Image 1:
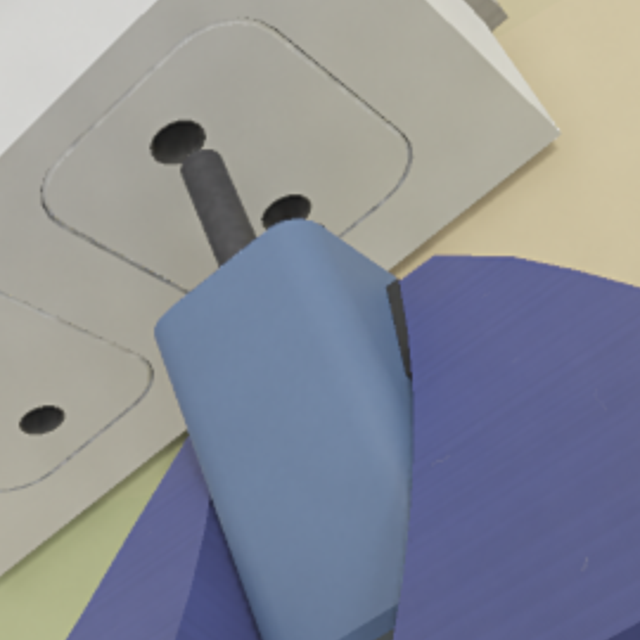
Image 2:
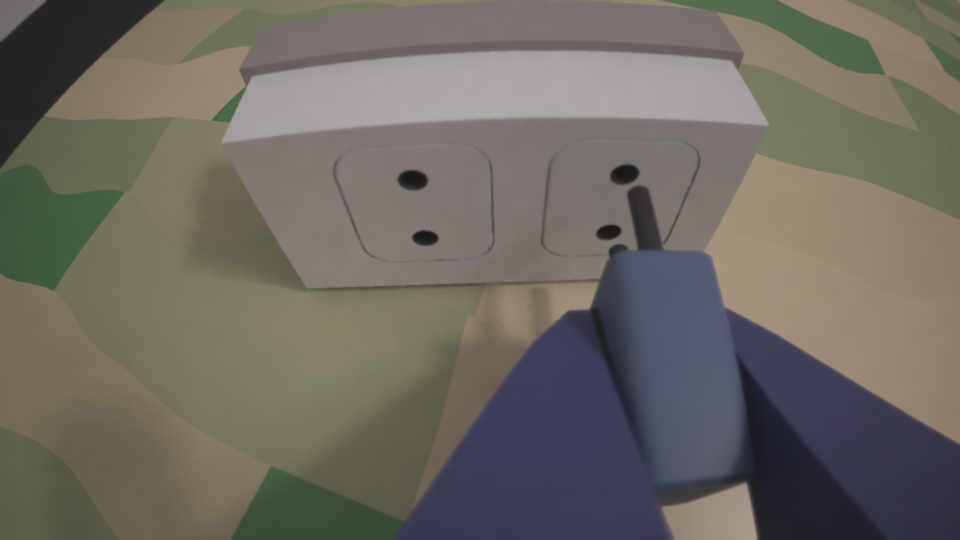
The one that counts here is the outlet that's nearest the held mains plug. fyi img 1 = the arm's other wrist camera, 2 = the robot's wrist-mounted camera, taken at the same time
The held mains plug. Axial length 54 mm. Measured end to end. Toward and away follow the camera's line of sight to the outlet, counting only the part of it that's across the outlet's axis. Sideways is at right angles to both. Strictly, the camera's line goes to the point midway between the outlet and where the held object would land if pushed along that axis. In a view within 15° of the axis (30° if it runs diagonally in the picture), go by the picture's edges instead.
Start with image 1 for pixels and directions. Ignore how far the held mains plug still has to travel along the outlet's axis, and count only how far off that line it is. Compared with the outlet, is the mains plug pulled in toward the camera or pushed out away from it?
Pulled in
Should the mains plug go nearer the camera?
No
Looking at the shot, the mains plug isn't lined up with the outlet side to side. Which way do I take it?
Left
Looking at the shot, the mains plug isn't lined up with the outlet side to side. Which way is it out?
Right
